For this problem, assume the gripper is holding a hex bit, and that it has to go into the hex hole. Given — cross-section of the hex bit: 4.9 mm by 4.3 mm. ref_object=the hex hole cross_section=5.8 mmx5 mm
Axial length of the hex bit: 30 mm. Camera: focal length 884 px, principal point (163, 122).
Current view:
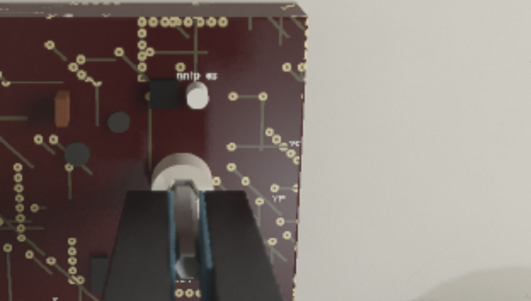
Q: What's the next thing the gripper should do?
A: It's lined up and straight, so push it straight in.
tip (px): (183, 195)
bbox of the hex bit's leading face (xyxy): [171, 185, 195, 206]
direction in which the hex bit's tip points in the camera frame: [0.00, -0.30, 0.96]
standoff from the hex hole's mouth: 1.3 mm
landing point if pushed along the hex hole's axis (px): (183, 193)
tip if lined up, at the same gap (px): (182, 196)
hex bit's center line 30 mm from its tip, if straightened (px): (187, 266)
